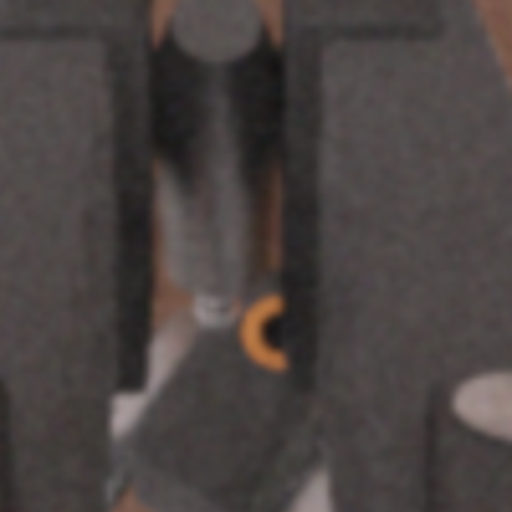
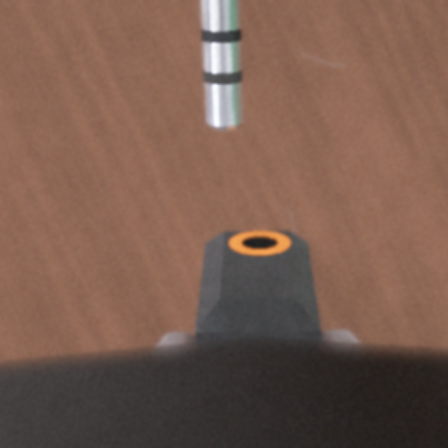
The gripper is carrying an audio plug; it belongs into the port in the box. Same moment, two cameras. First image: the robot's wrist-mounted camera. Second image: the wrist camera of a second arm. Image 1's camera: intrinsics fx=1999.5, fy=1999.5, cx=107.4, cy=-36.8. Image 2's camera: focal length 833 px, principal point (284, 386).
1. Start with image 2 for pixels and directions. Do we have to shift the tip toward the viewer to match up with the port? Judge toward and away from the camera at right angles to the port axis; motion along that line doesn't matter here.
no
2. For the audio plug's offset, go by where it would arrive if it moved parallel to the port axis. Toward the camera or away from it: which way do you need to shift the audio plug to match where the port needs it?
Away
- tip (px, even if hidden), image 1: (216, 311)
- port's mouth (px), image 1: (279, 332)
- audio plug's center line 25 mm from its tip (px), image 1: (216, 189)
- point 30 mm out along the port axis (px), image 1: (290, 199)
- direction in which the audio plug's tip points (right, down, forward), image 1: [0.05, 0.51, 0.86]
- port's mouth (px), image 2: (259, 243)
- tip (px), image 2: (224, 127)
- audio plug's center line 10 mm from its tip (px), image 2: (220, 11)
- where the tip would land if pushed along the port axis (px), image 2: (229, 264)
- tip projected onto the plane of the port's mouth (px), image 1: (216, 366)
